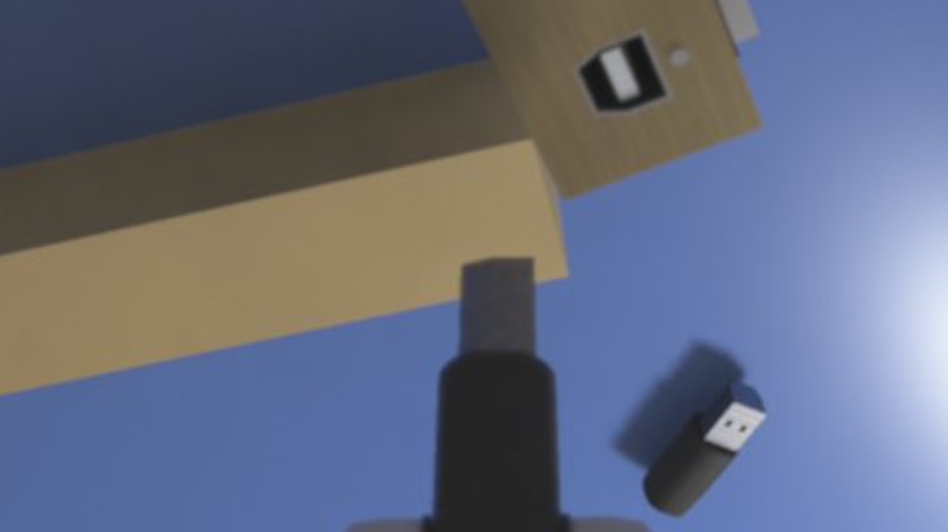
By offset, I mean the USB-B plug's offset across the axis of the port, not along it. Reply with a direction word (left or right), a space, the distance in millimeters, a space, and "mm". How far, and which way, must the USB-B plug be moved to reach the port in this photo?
right 15.9 mm

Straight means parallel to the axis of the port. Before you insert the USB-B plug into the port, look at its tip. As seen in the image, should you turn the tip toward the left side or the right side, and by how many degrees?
The left side, 4 degrees

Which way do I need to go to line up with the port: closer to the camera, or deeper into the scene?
Closer to the camera.

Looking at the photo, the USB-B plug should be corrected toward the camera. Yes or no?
Yes

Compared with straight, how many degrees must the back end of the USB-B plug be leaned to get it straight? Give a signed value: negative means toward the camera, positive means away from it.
-13°

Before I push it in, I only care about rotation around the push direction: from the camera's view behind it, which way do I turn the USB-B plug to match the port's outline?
Counterclockwise
